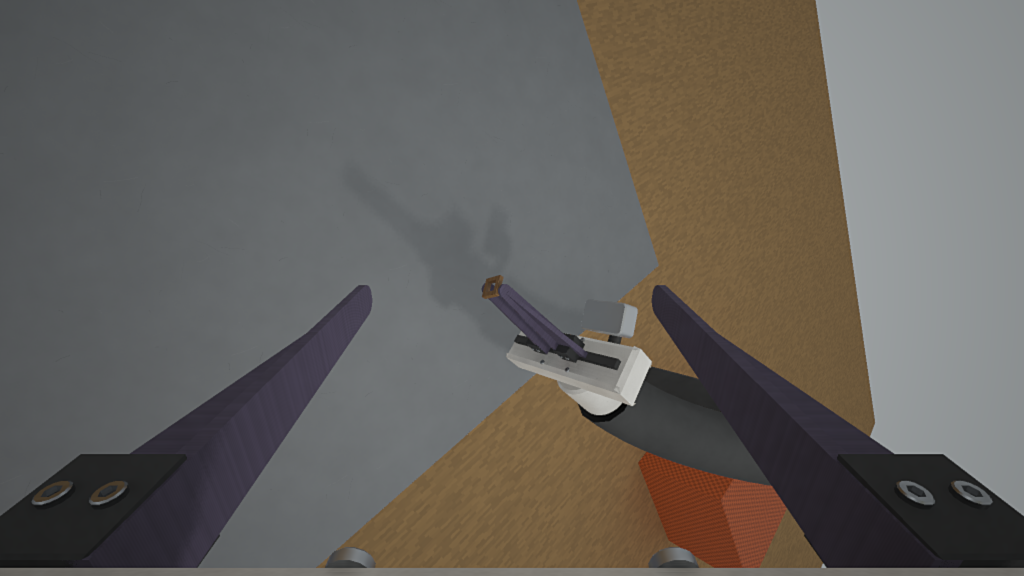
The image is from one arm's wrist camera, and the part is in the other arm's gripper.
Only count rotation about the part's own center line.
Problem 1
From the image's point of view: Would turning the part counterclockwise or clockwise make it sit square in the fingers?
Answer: clockwise

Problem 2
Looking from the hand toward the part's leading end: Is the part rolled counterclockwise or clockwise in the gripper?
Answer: clockwise
